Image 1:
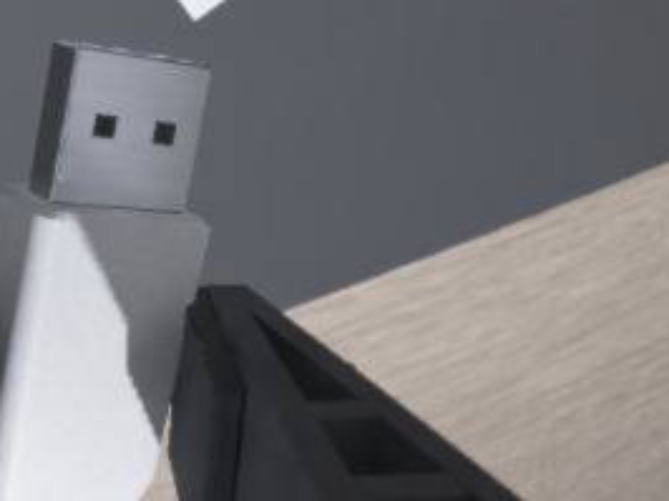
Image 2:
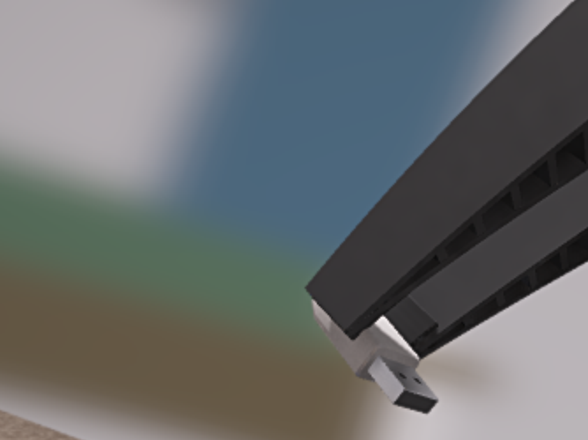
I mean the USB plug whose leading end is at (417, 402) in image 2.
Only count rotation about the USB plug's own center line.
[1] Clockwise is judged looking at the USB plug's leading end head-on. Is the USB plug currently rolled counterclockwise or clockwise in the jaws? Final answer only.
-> counterclockwise

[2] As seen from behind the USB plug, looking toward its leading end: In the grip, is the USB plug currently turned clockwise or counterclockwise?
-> clockwise

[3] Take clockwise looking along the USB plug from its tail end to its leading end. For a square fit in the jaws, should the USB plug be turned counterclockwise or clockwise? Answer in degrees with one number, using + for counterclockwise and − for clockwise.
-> 24

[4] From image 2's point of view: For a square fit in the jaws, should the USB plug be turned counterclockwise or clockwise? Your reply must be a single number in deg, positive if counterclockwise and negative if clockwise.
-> -24
